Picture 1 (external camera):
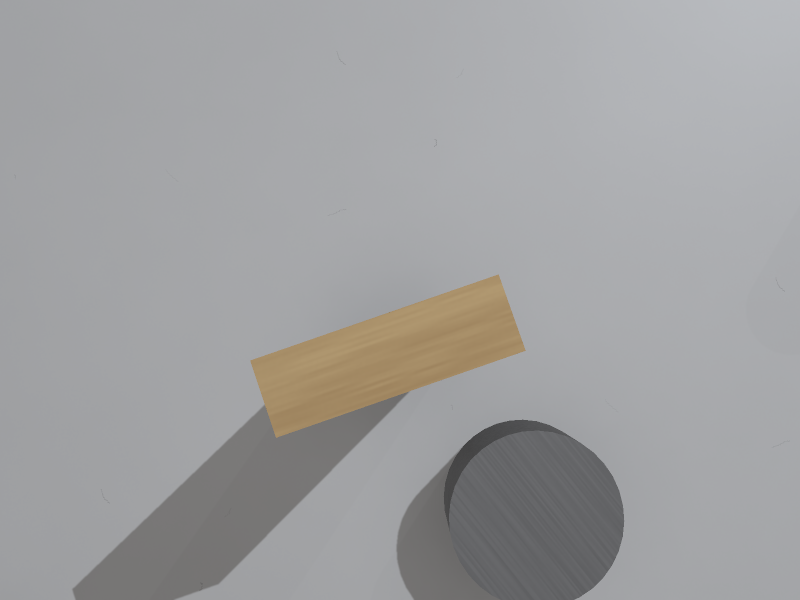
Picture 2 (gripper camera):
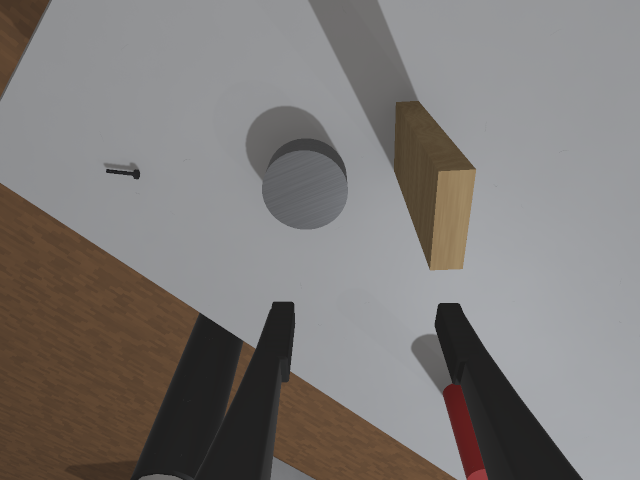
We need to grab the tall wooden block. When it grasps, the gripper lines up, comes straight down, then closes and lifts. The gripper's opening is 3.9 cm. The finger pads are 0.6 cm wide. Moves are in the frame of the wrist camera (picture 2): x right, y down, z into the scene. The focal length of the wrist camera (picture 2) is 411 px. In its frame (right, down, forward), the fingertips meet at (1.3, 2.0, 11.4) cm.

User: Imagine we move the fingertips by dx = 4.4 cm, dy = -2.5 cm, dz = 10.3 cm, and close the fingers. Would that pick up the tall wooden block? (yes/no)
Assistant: yes
